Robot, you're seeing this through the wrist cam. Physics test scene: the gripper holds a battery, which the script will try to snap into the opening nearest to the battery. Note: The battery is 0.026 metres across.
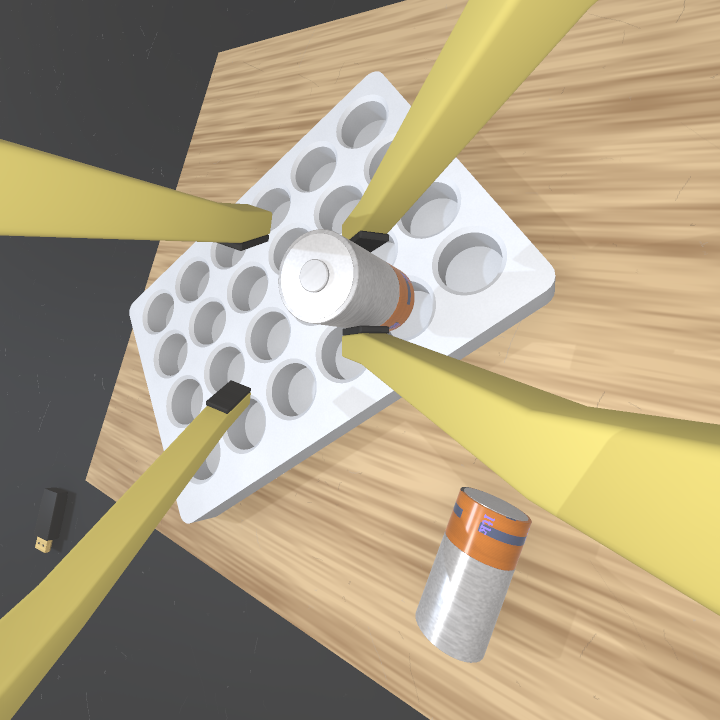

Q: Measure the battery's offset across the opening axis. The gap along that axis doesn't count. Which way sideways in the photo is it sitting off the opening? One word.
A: left
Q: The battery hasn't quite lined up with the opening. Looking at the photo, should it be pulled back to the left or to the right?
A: It should be pulled back to the right.
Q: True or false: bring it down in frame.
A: False
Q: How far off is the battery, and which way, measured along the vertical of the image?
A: 2 mm toward the bottom
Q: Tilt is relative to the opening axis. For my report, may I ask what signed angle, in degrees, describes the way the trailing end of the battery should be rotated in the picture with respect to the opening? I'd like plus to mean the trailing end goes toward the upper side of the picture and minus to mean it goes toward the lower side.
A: +11°
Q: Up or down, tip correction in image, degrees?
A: Down 11°
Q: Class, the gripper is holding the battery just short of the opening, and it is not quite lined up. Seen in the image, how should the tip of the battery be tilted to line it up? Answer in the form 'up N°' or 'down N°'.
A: down 11°
